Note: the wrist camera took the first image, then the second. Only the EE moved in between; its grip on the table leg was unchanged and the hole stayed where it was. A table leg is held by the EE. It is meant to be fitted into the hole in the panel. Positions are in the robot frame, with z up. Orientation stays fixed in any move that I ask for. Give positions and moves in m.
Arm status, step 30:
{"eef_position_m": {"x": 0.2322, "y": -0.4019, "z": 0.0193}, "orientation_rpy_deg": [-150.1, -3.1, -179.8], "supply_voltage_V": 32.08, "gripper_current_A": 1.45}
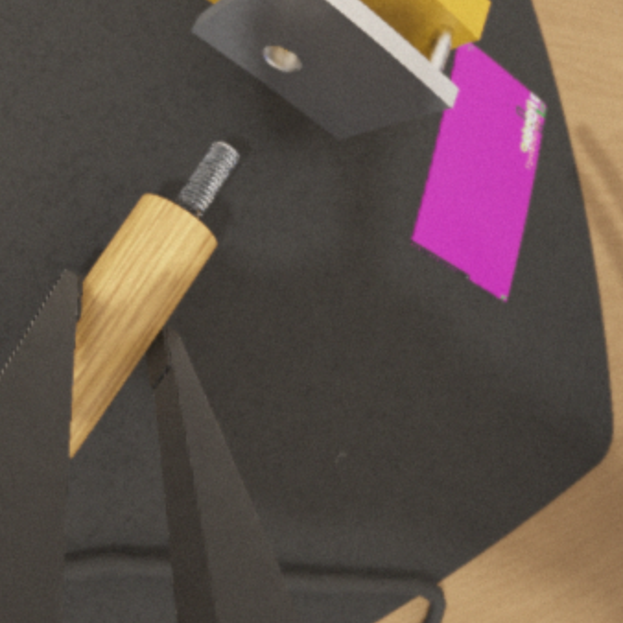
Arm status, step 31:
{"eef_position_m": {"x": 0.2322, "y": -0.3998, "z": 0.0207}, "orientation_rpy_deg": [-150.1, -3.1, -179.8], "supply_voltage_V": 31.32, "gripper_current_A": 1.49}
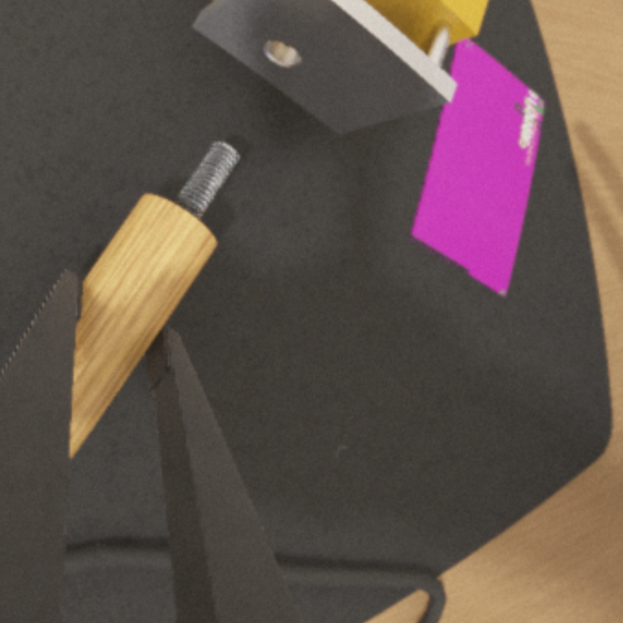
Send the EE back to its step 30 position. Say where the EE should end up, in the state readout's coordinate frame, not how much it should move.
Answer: {"x": 0.2322, "y": -0.4019, "z": 0.0193}
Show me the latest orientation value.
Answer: [-150.1, -3.1, -179.8]
